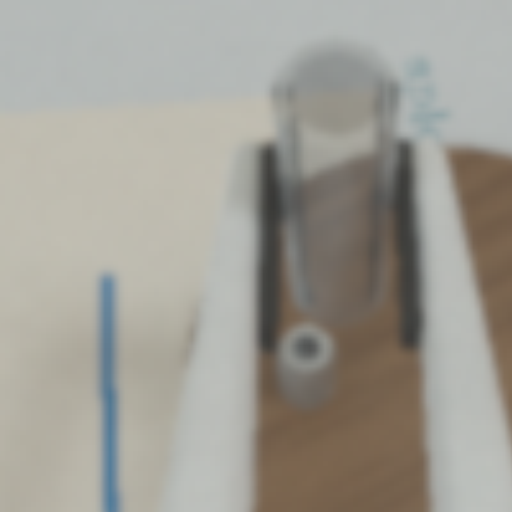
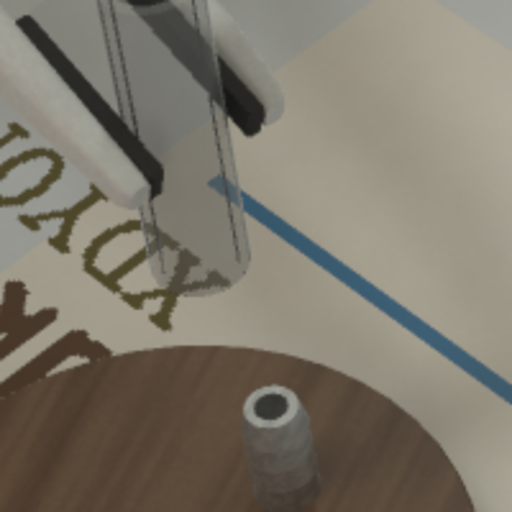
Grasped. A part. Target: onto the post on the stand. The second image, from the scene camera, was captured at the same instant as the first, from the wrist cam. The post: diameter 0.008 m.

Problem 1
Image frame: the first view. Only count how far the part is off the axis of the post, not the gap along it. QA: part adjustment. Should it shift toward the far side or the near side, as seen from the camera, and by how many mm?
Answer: Far side, 2 mm
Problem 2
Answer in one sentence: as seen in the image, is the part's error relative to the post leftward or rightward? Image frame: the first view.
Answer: Its error is rightward.
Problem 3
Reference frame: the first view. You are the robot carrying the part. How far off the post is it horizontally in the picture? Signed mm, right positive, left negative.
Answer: +4 mm
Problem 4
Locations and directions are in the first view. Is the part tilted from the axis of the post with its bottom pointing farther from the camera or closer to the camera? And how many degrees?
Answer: 0.0°
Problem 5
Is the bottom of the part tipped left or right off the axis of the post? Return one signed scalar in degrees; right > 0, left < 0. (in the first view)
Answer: 1.2
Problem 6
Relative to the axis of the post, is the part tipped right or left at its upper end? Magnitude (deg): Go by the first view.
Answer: 1.2° left
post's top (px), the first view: x=306, y=347
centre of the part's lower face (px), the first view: x=339, y=283
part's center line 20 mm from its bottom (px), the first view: x=337, y=206
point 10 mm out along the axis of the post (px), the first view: x=306, y=320
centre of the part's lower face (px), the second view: x=200, y=261
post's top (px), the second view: x=271, y=406
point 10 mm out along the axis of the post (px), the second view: x=259, y=349
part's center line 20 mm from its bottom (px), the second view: x=176, y=131
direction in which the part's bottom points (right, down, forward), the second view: [0.04, 0.69, 0.72]
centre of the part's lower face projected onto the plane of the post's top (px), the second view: x=234, y=415
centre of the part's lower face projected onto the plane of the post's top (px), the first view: x=335, y=361
